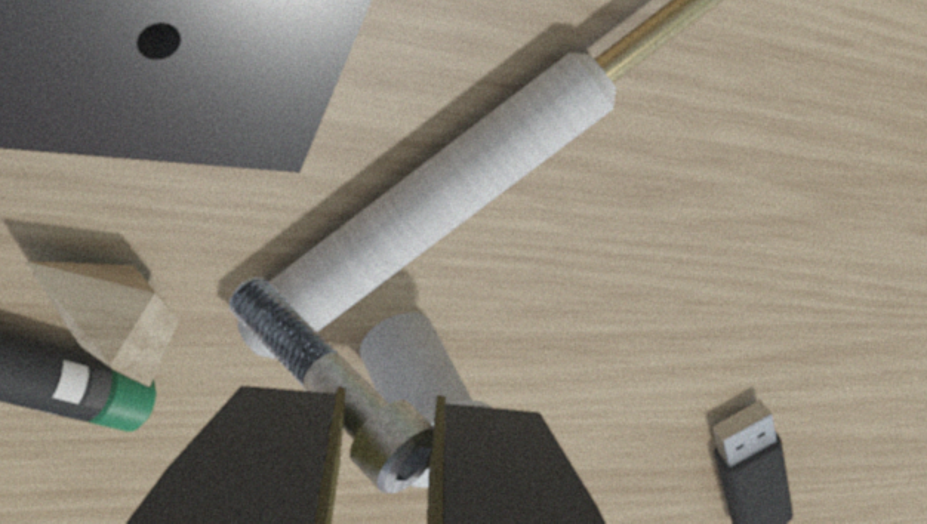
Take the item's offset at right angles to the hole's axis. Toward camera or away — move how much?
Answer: 5 mm toward the camera.

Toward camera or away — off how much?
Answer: 5 mm away from the camera.

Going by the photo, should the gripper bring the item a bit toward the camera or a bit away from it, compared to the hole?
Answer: A bit toward the camera, 5 mm.

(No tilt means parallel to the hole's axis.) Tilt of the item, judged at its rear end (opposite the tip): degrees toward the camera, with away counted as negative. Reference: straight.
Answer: -5°

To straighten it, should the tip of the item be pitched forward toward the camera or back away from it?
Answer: The tip should be pitched back away from the camera.

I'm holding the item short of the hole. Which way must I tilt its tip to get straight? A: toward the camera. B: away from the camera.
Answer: B

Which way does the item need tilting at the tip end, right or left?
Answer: Right
